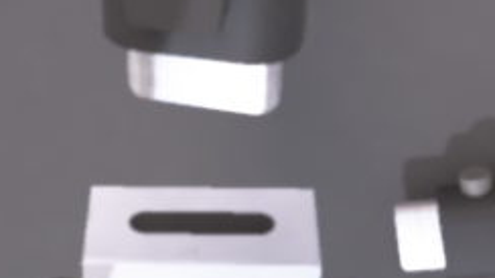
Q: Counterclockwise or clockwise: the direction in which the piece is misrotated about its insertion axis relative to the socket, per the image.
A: clockwise
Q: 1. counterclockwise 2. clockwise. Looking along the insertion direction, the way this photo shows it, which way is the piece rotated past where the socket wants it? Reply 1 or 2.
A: 2
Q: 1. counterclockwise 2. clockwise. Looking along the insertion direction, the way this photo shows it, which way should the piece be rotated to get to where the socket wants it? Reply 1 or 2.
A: 1
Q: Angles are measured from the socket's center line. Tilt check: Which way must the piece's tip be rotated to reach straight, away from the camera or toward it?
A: The tip must be rotated 3° toward the camera.
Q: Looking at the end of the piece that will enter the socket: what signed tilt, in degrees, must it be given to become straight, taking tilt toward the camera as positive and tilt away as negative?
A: 3°
